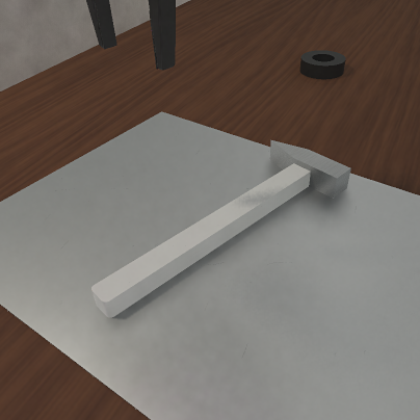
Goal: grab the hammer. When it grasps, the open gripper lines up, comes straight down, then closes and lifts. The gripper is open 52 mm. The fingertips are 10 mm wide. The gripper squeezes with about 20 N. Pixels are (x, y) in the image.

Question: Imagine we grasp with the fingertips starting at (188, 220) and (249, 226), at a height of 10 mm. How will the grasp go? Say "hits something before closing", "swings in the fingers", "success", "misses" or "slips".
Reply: swings in the fingers
